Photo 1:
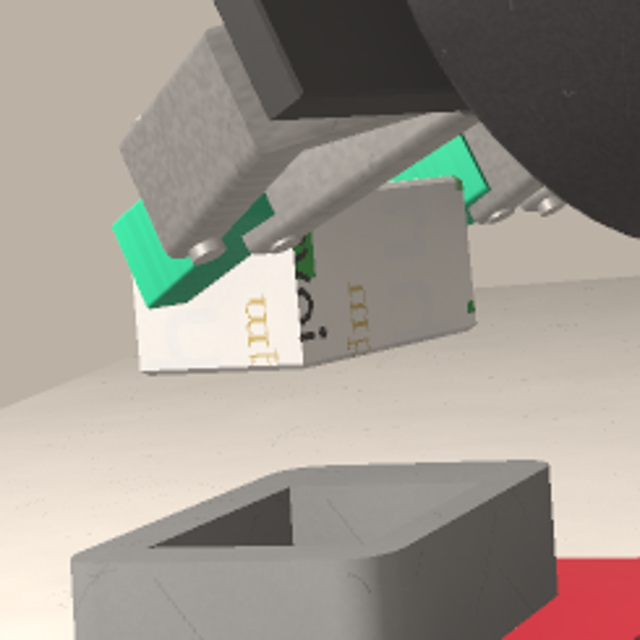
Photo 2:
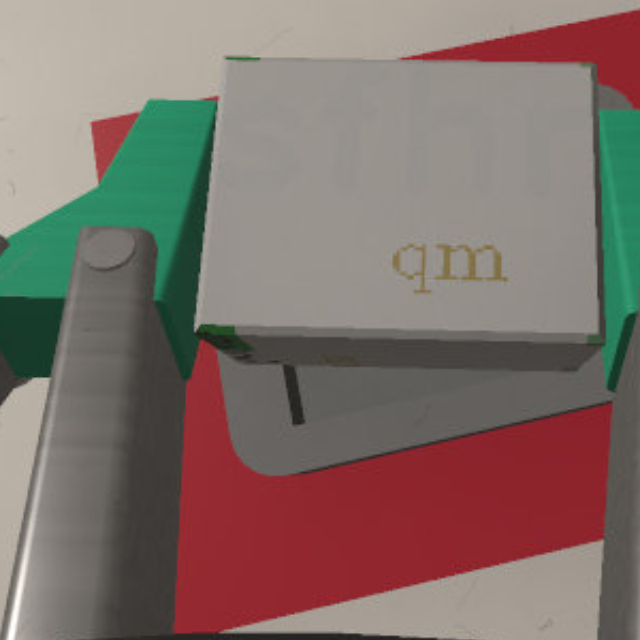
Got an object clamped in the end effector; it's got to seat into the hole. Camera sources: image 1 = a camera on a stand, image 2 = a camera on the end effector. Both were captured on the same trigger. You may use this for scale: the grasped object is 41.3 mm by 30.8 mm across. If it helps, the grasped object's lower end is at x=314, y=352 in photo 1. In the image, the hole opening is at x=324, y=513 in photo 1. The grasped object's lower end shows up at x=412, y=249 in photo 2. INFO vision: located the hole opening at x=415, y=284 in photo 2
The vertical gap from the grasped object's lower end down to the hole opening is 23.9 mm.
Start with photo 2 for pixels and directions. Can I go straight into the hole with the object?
No. Twist the object 14 degrees counterclockwise, as seen from its tail end. Then guide it straight in.
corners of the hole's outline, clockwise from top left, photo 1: x=147, y=548, x=289, y=486, x=482, y=481, x=366, y=544
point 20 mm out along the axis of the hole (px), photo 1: x=315, y=378
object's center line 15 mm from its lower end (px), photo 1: x=305, y=253
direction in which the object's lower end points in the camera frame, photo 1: [0.10, 0.99, -0.07]
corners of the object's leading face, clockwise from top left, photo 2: x=268, y=141, x=563, y=147, x=567, y=366, x=249, y=358
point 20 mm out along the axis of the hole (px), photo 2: x=411, y=256
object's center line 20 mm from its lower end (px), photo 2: x=405, y=202
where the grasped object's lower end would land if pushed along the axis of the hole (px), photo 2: x=416, y=284
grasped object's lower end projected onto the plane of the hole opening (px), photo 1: x=325, y=512
